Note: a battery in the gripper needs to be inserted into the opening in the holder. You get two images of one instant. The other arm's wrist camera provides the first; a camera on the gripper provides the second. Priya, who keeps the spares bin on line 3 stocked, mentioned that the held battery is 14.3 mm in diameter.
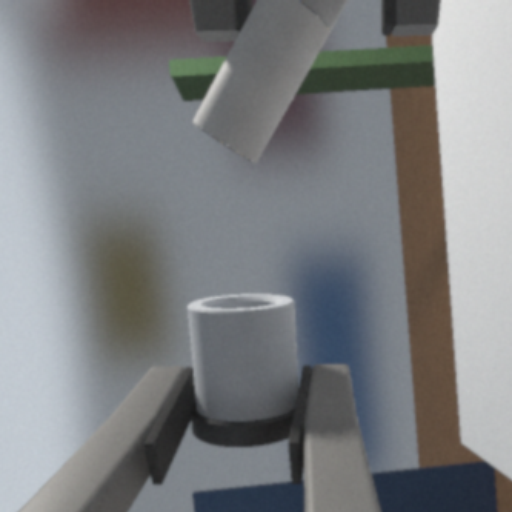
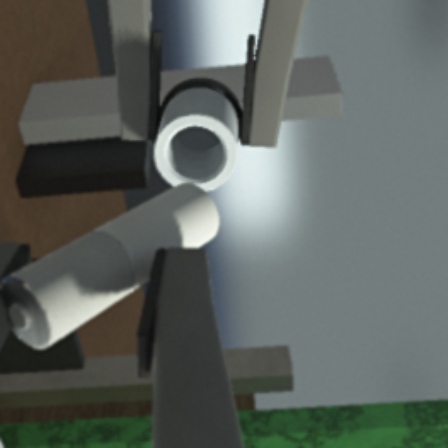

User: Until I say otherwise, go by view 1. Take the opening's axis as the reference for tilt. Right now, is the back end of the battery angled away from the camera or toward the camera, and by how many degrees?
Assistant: Toward the camera, 7 degrees
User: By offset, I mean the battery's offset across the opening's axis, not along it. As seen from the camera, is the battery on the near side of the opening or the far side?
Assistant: far
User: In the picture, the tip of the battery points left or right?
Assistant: left
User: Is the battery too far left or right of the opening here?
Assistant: left
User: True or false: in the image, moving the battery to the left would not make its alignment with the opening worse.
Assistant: False
